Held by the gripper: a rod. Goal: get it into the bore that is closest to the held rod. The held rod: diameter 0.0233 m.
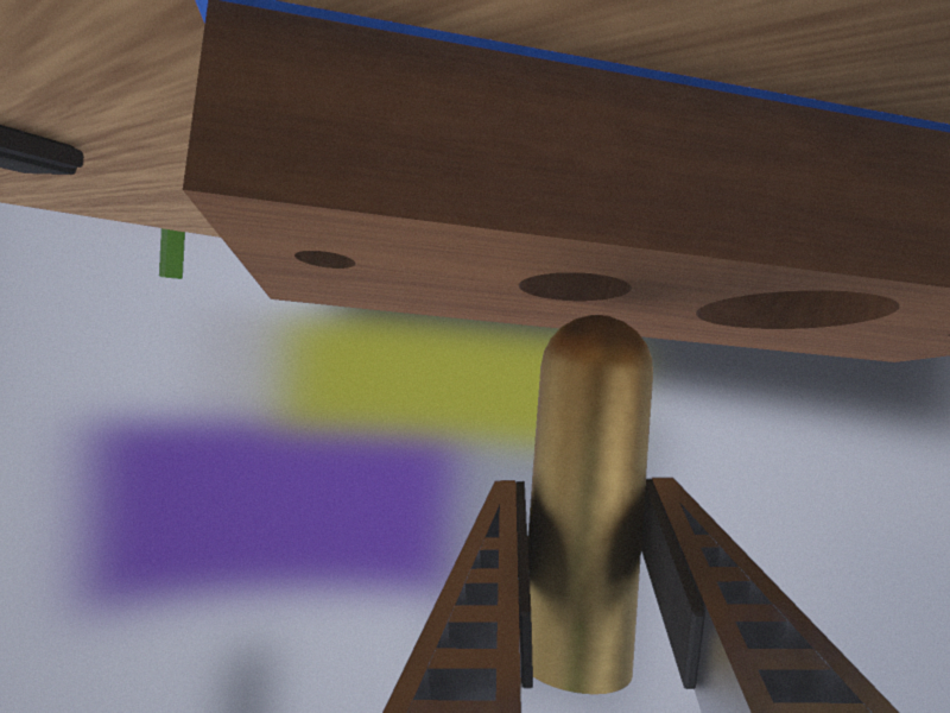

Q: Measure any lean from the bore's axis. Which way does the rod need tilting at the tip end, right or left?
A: Left
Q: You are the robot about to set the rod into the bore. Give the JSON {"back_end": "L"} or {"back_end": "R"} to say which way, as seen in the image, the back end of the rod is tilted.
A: {"back_end": "L"}
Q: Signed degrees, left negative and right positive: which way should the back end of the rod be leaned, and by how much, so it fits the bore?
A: +1.6°
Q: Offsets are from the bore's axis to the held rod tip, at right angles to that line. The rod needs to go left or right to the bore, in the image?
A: Left
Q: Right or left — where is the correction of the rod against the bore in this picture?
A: Left
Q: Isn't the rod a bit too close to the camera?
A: No
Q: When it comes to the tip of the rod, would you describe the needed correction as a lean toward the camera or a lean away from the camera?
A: Away
